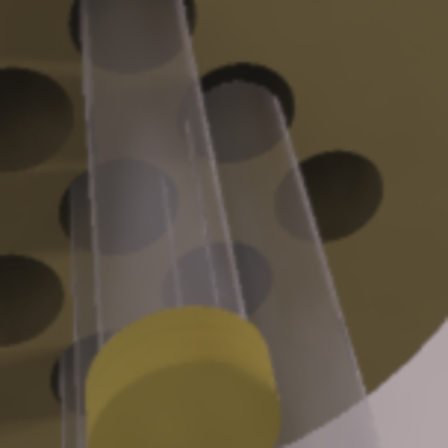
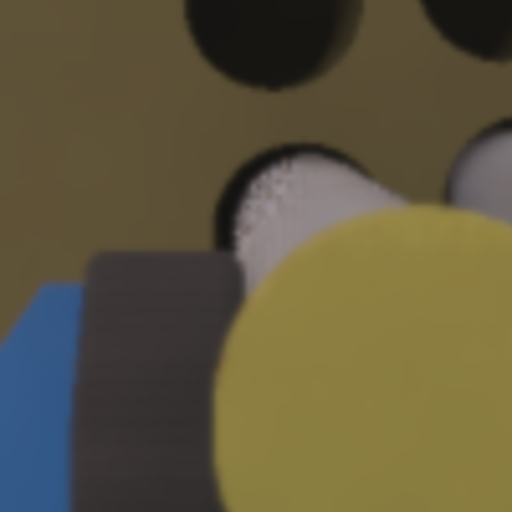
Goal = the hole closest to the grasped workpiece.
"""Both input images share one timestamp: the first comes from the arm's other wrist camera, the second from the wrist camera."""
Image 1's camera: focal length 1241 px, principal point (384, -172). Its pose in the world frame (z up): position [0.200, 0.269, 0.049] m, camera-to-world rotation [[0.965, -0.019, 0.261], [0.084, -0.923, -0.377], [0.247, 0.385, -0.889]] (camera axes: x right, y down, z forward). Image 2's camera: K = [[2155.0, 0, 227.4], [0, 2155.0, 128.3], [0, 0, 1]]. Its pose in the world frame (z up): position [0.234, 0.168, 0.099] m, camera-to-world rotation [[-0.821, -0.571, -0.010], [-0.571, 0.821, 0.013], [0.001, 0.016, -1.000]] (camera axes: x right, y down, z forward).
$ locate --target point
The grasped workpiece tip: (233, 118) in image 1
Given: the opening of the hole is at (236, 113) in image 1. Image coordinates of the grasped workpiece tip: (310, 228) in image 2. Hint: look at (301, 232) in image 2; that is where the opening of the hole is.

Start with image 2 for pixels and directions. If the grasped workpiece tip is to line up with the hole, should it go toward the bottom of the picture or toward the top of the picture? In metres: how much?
down, 0.0003 m
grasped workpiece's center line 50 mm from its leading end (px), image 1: (308, 438)
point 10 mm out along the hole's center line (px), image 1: (248, 162)
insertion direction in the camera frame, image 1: [-0.25, -0.39, 0.89]
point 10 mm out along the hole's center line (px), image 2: (305, 240)
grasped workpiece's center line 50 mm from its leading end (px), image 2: (340, 279)
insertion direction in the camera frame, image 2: [0.00, -0.02, 1.00]
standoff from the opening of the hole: 0.0002 m
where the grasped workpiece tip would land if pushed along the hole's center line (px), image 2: (309, 228)
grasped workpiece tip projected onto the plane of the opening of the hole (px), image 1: (233, 118)
